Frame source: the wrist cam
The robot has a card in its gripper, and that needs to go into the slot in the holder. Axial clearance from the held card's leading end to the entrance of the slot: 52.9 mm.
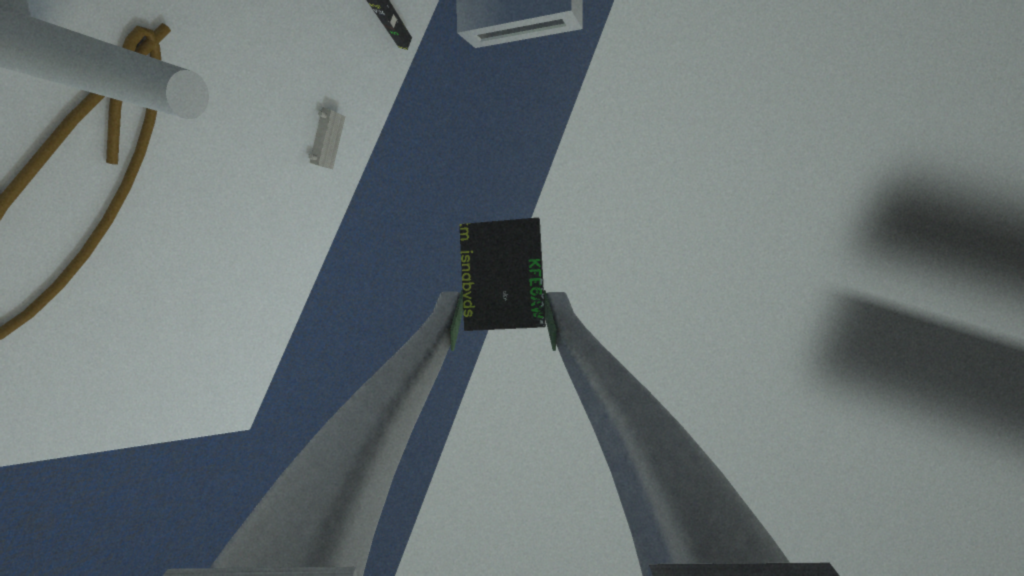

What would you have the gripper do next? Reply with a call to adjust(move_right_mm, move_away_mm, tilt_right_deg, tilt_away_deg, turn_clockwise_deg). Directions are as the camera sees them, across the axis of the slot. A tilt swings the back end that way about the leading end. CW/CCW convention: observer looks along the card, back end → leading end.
adjust(5.9, -2.4, -3, 9, -13)
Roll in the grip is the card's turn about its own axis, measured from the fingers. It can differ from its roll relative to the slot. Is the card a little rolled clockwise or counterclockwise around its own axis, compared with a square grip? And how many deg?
11° counterclockwise
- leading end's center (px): (499, 221)
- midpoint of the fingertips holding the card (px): (503, 298)
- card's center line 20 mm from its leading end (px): (502, 288)
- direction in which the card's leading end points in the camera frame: [-0.05, -1.00, 0.06]
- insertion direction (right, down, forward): [0.00, -1.00, -0.10]
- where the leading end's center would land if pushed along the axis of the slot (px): (498, 34)
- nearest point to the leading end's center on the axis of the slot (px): (519, 220)
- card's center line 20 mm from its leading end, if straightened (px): (499, 288)
